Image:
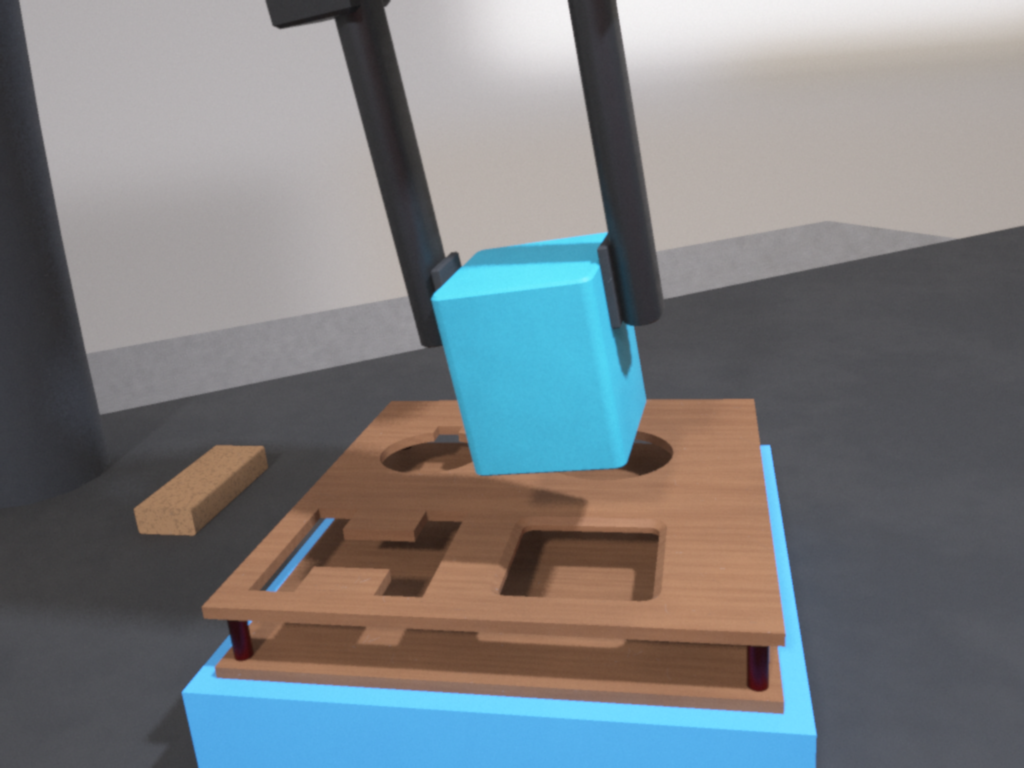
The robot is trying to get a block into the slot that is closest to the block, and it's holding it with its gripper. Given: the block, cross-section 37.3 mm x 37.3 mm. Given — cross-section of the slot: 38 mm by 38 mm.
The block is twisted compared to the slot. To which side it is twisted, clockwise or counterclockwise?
Clockwise
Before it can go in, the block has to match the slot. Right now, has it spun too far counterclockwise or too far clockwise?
clockwise
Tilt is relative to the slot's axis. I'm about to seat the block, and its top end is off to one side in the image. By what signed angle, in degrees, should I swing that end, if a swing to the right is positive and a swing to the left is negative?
7°
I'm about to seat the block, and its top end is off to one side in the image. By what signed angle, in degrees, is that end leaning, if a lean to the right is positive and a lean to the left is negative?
-7°
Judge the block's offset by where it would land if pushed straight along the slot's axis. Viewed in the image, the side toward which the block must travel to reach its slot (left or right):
Right
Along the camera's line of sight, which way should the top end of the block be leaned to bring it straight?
Away from the camera
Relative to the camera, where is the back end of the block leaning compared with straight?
Toward the camera
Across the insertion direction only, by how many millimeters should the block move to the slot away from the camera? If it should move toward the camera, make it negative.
-3.0 mm
